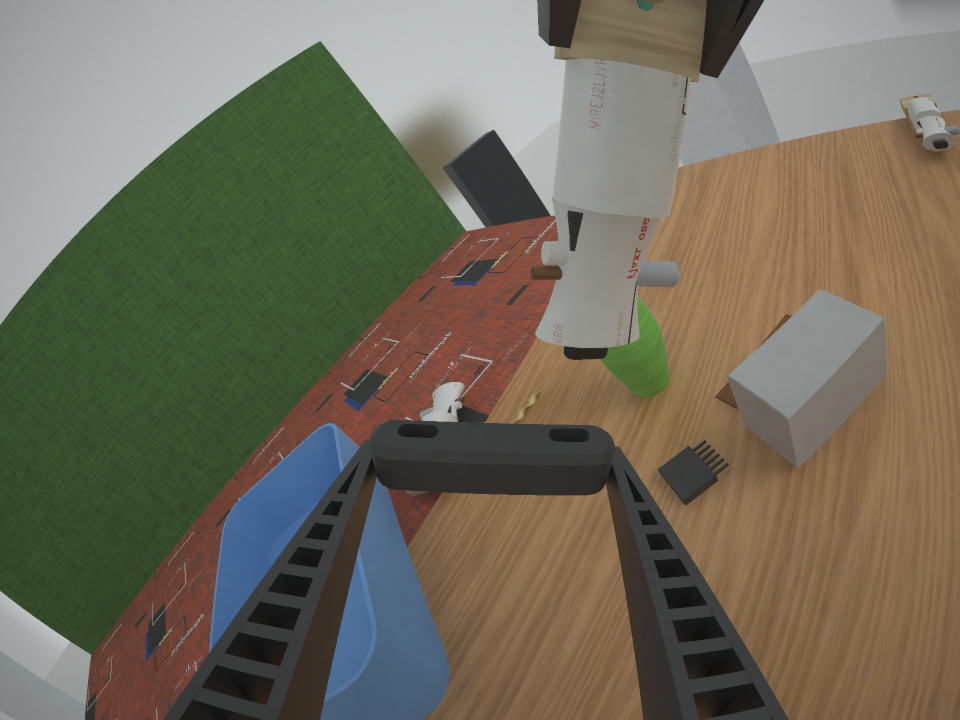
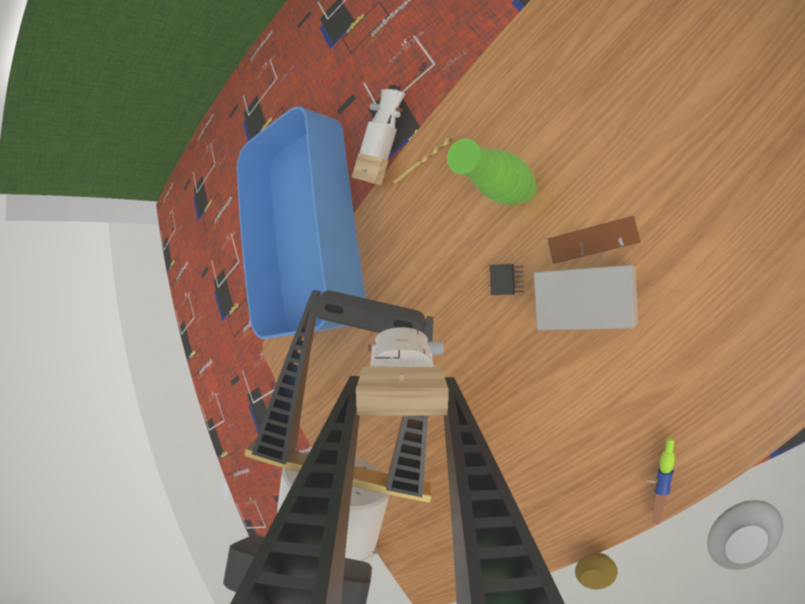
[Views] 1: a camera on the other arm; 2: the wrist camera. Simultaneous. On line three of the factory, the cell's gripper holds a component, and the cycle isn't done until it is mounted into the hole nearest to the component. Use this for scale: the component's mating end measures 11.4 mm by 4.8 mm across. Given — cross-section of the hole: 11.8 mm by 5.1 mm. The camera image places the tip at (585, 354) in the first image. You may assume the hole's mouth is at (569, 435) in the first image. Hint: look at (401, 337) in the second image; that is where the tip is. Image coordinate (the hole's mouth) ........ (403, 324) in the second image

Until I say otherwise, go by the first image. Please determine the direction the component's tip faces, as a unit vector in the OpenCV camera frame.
[-0.06, 0.85, 0.52]

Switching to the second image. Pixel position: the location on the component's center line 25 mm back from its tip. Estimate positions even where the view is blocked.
(401, 350)

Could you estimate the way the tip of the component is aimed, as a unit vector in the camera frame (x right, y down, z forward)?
[-0.01, -0.14, 0.99]

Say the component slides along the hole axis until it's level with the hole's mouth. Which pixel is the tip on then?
(404, 322)

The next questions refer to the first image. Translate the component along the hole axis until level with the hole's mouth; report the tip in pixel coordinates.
(571, 431)

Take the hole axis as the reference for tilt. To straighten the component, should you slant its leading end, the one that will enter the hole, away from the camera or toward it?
away

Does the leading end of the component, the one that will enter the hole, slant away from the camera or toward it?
toward

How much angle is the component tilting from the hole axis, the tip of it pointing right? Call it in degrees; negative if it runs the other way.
-1

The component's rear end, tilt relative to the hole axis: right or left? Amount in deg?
1° right

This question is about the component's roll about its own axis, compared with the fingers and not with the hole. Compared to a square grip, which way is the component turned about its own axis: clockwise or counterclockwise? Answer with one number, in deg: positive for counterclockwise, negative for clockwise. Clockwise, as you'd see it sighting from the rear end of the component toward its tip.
1

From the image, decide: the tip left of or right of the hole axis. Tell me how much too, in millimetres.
0.4 mm right

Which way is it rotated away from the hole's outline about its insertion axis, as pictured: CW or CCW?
CCW

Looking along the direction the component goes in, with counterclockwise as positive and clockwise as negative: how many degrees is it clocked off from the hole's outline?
12°

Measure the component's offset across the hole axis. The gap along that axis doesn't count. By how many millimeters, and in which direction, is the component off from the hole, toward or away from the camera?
1.7 mm away from the camera

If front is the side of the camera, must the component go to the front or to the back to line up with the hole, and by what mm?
To the front, 1.7 mm.

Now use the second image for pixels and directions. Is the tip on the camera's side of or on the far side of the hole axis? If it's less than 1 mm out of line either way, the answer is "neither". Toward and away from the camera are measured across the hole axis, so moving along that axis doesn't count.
Camera's side

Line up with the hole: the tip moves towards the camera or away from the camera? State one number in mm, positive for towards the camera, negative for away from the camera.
-1.5
